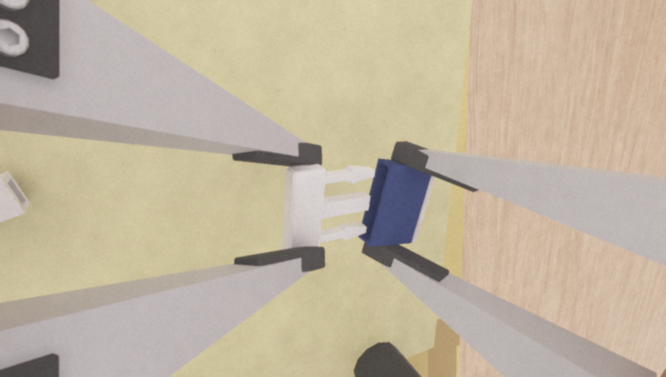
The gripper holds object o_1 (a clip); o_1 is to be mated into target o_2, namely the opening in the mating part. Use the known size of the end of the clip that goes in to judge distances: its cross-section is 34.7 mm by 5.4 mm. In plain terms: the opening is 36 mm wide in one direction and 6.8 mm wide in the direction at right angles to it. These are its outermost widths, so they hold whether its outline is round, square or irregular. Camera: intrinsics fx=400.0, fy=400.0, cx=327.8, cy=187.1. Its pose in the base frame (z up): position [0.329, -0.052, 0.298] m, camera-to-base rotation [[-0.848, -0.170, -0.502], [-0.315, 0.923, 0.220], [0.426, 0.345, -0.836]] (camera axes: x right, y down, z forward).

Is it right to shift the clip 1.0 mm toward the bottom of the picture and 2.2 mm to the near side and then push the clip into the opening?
Not yet. Swing the clip's tail end 8 deg toward the top of the picture and 3 deg to the near side, pivoting on its leading end. Then make that move, and slide it straight in.
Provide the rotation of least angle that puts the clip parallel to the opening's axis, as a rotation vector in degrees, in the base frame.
[1, 0, -9]
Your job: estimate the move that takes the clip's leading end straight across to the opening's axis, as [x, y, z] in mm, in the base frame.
[-0.2, 0.1, 2.4]
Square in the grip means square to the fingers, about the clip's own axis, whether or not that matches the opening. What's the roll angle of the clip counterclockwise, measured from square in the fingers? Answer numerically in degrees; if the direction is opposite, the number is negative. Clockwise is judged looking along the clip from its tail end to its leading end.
-25
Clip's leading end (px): (366, 200)
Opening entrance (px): (374, 202)
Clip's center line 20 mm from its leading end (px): (328, 206)
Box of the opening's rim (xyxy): [360, 162, 389, 242]
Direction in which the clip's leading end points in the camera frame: [0.85, -0.12, 0.51]
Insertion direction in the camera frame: [0.83, 0.03, 0.55]
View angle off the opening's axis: 50 deg
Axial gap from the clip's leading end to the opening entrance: 2.6 mm
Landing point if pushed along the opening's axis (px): (370, 200)
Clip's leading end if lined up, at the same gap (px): (369, 202)
